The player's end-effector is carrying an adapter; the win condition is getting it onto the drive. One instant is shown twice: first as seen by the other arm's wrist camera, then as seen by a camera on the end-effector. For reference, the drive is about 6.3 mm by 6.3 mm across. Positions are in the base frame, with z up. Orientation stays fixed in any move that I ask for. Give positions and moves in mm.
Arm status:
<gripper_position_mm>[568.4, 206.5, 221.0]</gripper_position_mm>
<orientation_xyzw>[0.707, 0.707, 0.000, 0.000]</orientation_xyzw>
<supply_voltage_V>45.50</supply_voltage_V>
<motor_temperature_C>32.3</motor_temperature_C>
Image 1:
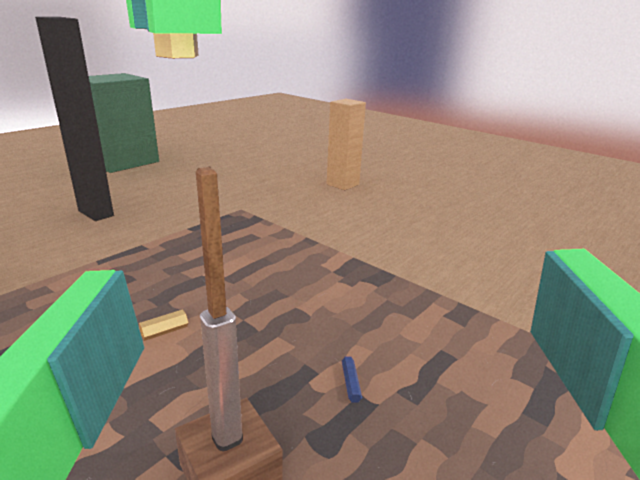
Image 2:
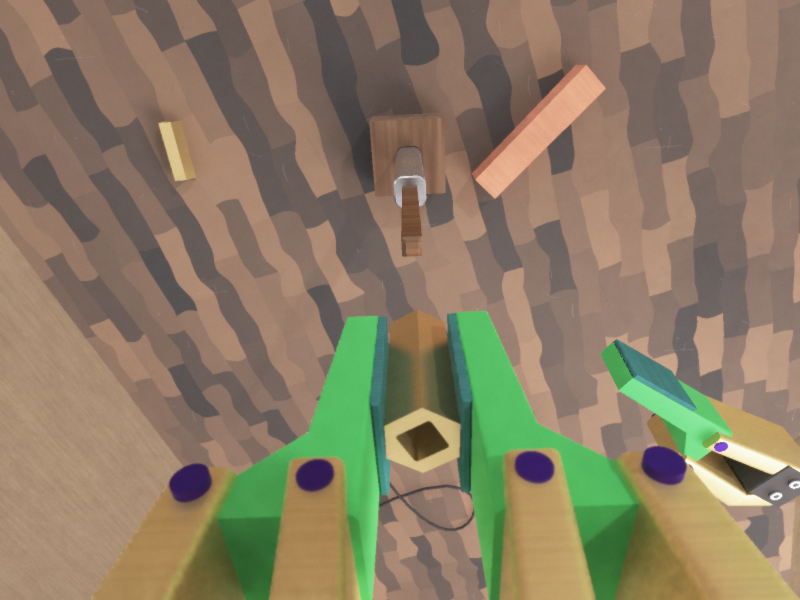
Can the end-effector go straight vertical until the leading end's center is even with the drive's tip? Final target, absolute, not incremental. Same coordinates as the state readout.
[568.4, 206.5, 181.8]
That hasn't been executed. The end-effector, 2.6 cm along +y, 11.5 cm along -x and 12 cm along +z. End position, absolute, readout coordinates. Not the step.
[453.4, 232.5, 341.0]
